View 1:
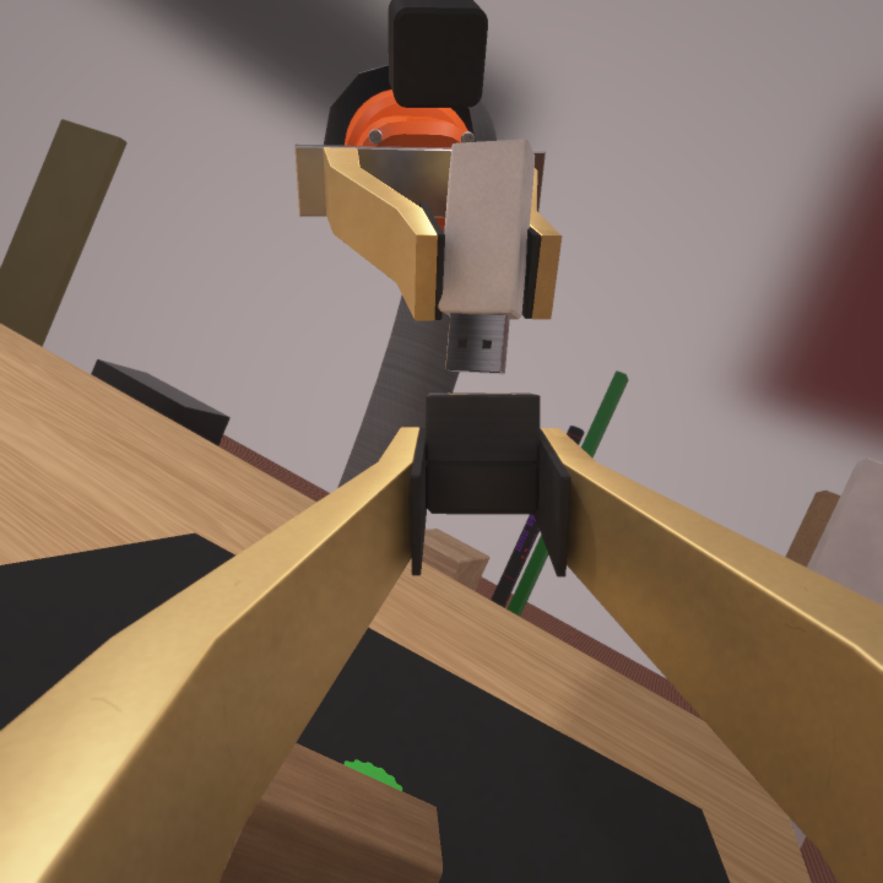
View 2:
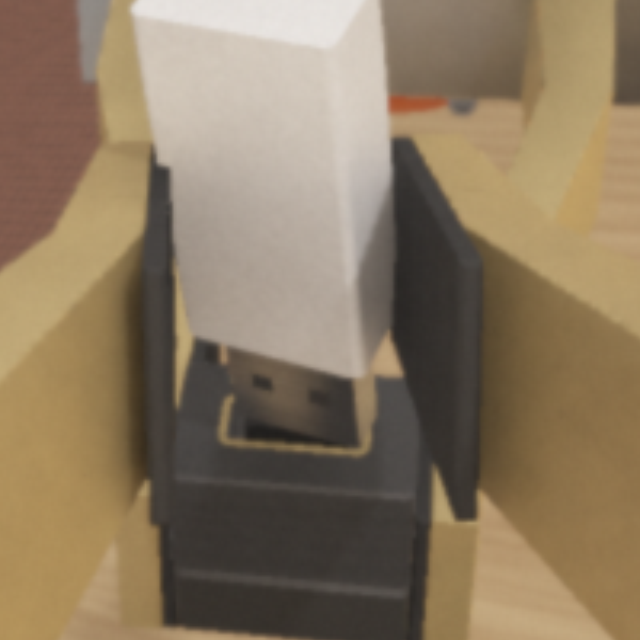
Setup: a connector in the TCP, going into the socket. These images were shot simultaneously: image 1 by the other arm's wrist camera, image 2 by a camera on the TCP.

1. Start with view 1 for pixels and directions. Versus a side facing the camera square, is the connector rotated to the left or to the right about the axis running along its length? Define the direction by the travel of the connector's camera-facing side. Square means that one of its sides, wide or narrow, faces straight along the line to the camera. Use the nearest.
left
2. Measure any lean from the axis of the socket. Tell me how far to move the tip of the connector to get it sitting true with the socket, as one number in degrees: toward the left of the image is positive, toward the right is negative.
-4°
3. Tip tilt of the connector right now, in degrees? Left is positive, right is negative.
+4°
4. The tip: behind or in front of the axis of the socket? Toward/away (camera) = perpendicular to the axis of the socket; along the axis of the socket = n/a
behind
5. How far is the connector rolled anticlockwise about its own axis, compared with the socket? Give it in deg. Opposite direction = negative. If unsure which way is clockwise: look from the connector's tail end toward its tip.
-18
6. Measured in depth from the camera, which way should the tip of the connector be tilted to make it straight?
Away from the camera
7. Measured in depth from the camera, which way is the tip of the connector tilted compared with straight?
Toward the camera
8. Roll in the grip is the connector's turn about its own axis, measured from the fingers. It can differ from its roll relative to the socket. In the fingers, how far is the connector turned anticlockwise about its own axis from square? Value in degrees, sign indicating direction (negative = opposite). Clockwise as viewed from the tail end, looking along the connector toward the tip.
-26
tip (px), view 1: (475, 372)
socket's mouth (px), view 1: (481, 393)
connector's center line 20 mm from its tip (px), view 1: (483, 276)
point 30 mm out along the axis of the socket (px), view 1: (482, 245)
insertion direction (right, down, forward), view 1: [0.00, 1.00, 0.09]
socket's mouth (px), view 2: (295, 424)
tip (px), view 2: (306, 414)
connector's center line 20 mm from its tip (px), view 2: (285, 254)
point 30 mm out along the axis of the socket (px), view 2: (294, 172)
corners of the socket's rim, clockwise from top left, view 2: (231, 399), (365, 409), (362, 450), (225, 439)
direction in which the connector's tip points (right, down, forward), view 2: [0.15, 0.75, 0.65]
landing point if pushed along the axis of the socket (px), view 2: (305, 448)
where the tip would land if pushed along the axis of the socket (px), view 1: (474, 393)
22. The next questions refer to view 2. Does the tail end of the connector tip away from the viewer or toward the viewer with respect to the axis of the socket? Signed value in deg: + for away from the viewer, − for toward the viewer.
-2
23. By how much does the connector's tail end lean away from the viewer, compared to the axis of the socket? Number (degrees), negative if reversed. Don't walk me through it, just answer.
-2
